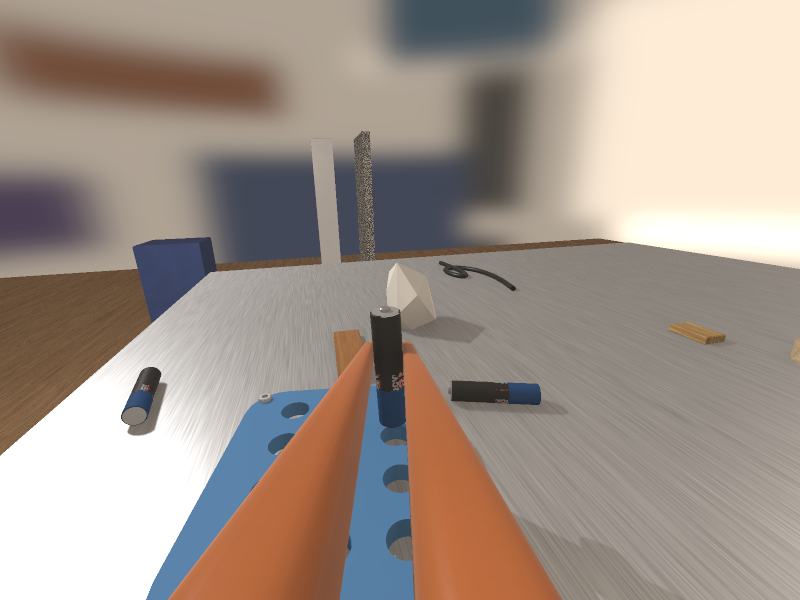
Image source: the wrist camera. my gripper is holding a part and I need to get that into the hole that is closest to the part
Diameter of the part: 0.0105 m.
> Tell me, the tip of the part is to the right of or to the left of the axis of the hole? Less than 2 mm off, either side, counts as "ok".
ok
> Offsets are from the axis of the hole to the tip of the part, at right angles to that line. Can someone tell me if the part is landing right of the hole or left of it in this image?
It's landing left of it.
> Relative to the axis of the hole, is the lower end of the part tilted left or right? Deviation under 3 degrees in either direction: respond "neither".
neither
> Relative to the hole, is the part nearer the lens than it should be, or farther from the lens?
Farther
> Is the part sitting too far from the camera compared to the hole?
Yes
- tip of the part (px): [393, 419]
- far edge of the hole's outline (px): [395, 425]
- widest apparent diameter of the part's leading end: 26 px
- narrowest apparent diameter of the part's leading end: 17 px
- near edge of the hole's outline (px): [396, 445]
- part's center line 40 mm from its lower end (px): [385, 321]
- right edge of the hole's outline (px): [411, 434]
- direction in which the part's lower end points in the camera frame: [0.06, 0.95, 0.31]
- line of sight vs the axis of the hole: 51 degrees
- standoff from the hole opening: 3.7 mm
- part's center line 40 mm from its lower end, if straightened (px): [389, 321]
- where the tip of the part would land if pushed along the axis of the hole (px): [393, 427]
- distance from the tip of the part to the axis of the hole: 4.3 mm
